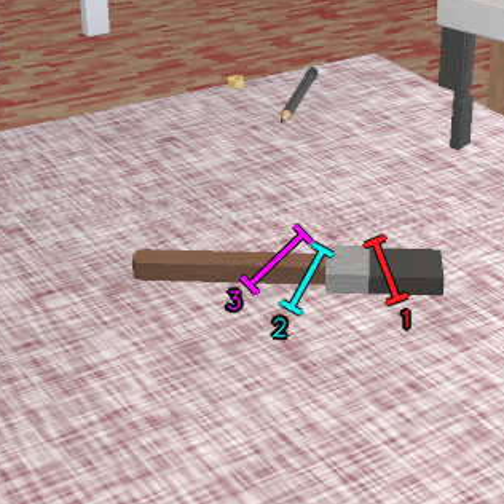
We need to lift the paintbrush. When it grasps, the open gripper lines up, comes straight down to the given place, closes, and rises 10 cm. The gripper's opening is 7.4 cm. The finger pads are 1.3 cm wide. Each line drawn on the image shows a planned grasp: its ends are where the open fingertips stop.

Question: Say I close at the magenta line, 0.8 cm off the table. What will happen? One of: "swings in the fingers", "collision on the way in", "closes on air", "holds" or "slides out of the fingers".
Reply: holds
